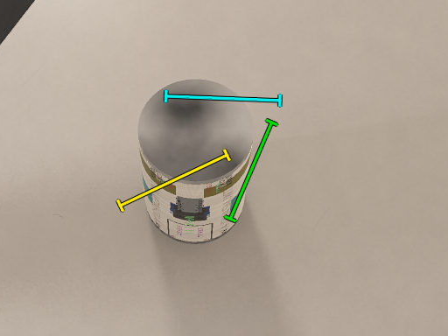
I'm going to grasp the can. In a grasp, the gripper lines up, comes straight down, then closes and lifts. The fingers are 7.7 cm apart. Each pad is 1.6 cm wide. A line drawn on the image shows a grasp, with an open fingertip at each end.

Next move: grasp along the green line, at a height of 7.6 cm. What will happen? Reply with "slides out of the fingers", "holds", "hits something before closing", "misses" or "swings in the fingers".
slides out of the fingers
